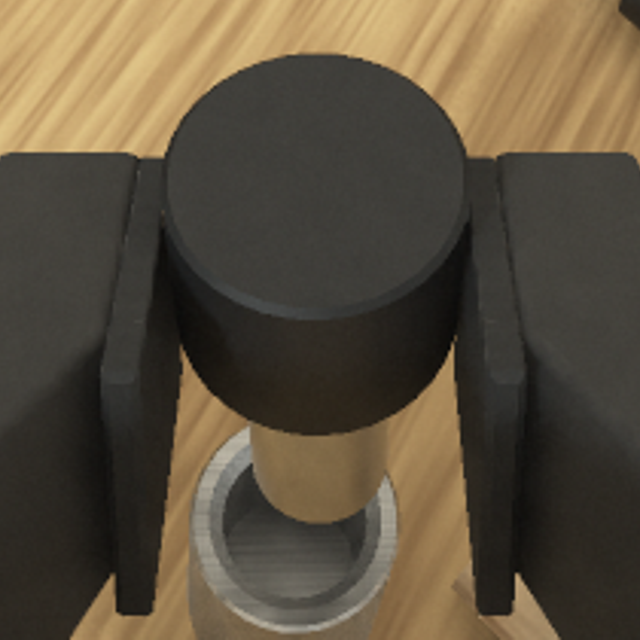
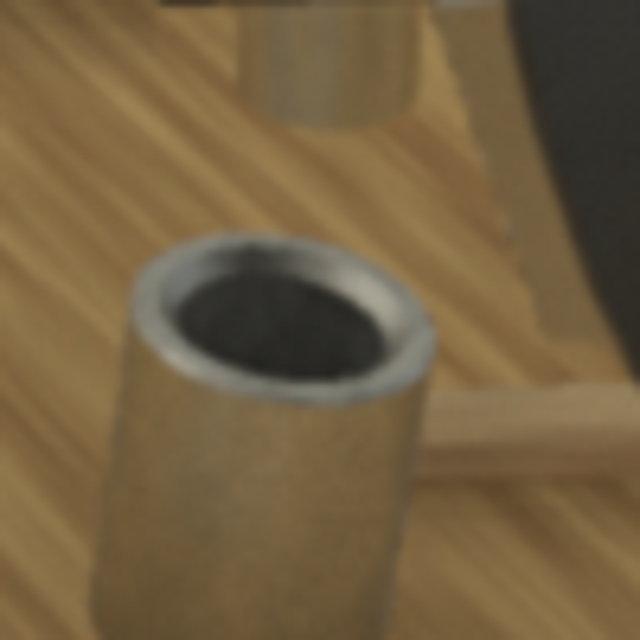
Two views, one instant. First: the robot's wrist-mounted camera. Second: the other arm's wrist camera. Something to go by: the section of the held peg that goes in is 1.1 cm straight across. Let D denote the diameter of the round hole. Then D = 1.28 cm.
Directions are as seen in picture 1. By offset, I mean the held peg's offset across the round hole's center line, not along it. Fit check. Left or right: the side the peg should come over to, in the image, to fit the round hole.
Left
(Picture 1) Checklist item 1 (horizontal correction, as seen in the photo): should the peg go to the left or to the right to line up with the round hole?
Left
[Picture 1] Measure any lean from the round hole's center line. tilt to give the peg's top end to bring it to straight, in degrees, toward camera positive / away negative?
+5°
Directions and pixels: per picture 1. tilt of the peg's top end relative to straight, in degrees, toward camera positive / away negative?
-5°
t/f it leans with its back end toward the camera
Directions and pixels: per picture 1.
false
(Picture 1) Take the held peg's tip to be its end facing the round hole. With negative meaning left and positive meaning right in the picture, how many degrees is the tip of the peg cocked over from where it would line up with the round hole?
5°
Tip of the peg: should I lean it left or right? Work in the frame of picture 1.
Left.
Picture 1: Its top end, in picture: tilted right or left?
left
